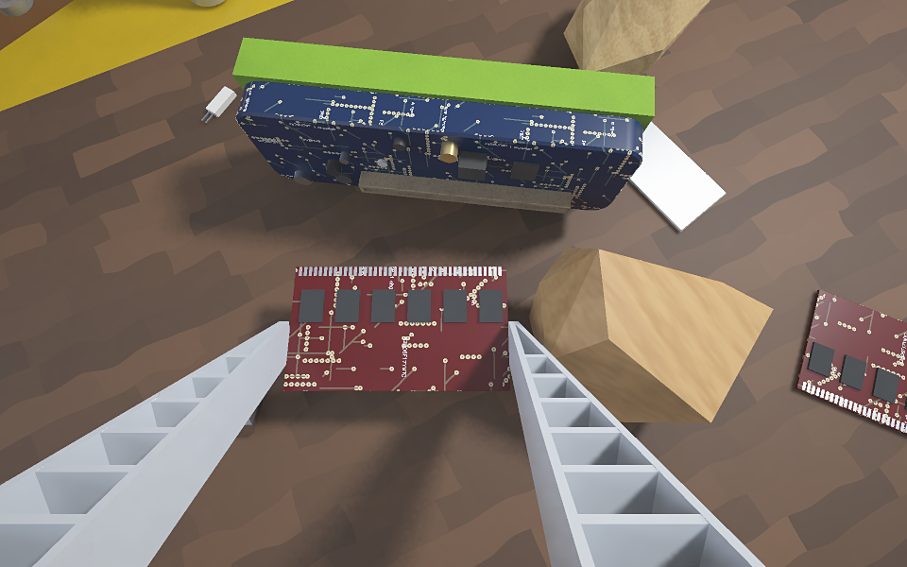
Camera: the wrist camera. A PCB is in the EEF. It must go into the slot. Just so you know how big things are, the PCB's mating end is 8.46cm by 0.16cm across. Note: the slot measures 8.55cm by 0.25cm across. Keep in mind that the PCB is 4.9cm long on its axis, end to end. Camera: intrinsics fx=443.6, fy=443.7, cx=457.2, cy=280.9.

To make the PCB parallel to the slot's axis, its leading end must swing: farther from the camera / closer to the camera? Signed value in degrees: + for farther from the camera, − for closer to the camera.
-1
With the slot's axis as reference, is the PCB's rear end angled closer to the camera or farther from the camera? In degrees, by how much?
1° closer
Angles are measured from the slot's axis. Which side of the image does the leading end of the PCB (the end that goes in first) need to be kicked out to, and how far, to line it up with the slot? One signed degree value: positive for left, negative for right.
-7°
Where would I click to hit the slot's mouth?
(463, 200)
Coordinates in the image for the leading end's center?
(401, 266)
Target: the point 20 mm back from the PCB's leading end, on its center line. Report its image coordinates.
(399, 315)
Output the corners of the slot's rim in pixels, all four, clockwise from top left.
(366, 188), (562, 209), (561, 211), (367, 191)
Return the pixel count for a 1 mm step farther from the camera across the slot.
1.0
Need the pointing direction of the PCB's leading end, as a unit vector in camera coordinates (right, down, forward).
[0.00, -0.96, 0.27]
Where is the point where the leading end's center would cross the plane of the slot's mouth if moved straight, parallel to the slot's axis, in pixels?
(412, 193)
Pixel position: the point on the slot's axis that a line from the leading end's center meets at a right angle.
(454, 273)
